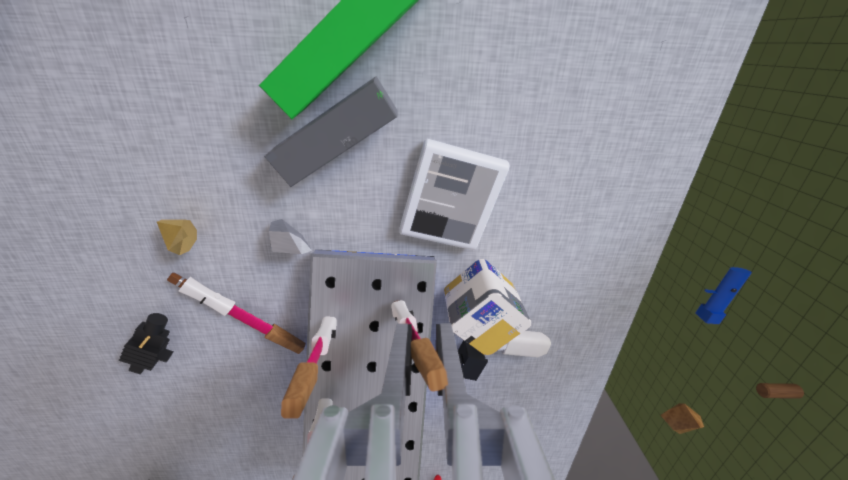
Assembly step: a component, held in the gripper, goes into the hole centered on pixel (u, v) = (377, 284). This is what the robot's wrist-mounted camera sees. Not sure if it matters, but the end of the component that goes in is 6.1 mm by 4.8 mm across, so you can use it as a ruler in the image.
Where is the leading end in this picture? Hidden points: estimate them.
[396, 305]
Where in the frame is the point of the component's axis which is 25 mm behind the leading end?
[403, 318]
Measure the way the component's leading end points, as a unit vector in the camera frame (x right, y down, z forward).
[-0.22, -0.09, 0.97]
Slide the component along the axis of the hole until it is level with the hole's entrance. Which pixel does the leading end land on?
[396, 304]
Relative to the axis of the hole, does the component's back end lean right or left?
Right
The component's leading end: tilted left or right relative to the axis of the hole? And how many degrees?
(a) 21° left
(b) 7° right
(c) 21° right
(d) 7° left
d
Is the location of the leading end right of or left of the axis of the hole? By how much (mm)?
Right, 10.8 mm
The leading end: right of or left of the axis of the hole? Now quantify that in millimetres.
Right, 10.8 mm
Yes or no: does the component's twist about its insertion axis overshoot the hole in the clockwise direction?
No
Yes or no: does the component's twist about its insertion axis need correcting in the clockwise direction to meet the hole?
Yes
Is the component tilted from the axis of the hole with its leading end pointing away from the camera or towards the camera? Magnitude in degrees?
Away, 1°
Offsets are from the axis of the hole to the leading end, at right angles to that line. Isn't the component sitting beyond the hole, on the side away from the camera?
Yes
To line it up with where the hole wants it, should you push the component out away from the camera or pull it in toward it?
Pull in
